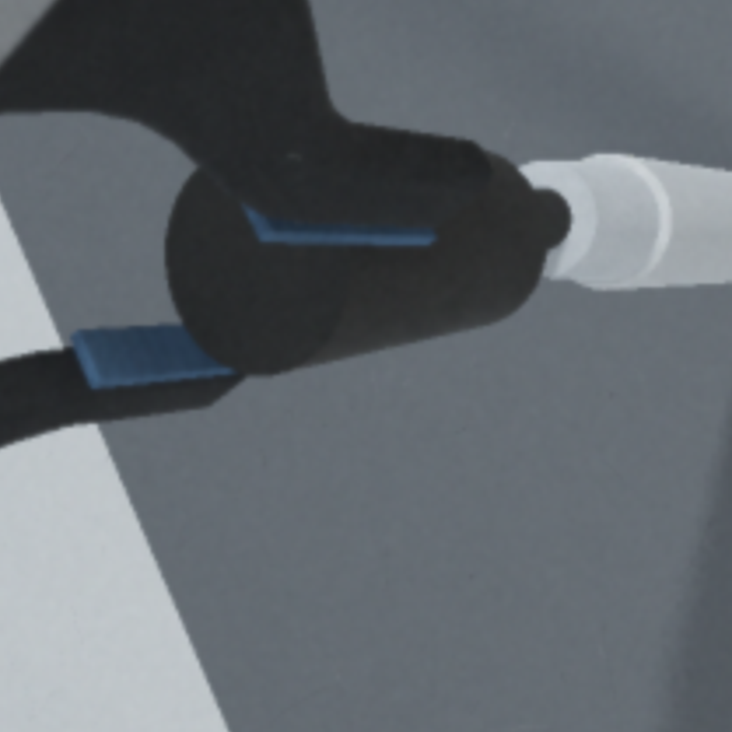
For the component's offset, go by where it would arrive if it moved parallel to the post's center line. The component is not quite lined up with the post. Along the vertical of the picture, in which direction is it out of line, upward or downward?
Downward
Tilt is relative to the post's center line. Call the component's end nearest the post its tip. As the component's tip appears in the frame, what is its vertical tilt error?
Tip tilted up
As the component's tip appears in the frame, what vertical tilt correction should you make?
Tip tilted down
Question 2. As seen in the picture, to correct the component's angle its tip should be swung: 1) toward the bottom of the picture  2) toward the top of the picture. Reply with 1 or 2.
1
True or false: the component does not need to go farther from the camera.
False
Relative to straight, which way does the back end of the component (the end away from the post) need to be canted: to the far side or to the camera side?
Far side
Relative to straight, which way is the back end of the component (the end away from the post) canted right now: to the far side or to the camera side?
Camera side
